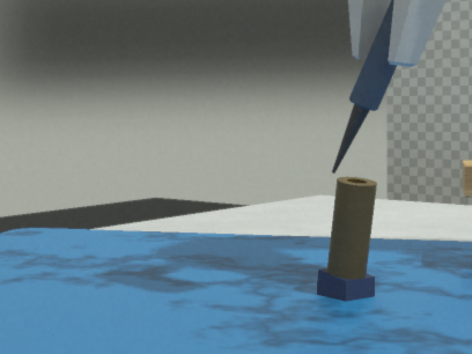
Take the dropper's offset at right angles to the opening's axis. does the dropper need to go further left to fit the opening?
no
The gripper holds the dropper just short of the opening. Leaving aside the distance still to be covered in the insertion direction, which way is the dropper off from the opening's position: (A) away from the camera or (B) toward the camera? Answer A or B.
A
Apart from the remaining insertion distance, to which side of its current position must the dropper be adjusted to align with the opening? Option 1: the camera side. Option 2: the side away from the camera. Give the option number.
1
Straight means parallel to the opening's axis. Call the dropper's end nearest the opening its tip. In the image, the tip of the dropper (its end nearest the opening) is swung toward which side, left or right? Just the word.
left
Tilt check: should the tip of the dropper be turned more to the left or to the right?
right
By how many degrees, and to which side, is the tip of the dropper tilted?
17° to the left
